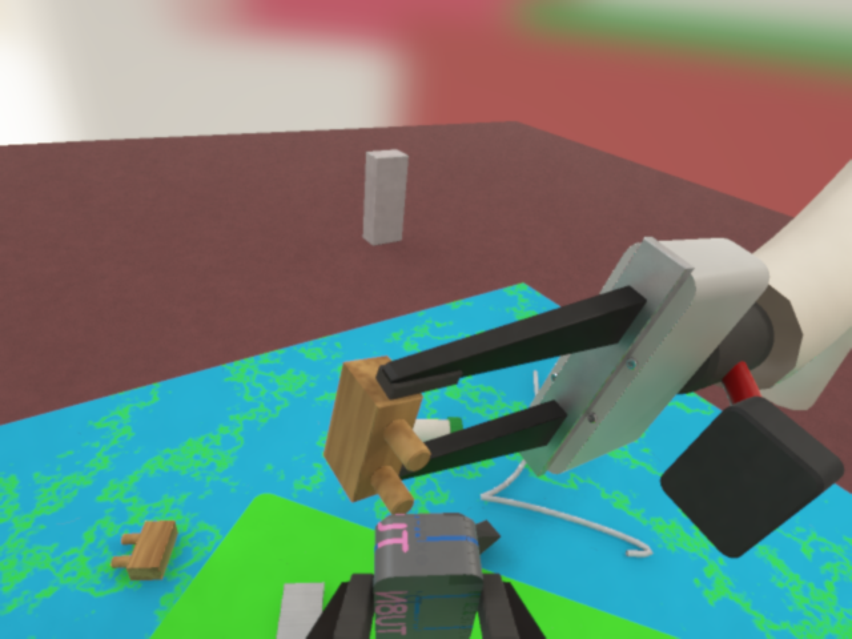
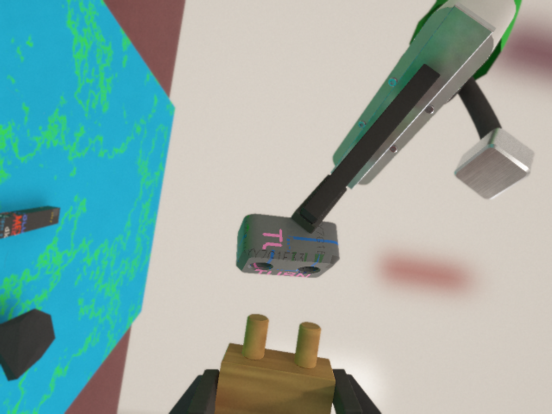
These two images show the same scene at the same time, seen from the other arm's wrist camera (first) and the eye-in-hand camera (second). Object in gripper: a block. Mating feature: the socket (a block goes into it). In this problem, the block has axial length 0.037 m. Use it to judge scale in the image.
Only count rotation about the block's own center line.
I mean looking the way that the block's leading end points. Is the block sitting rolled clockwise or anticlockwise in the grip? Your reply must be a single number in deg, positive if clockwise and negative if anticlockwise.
-2
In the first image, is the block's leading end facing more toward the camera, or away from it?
Toward
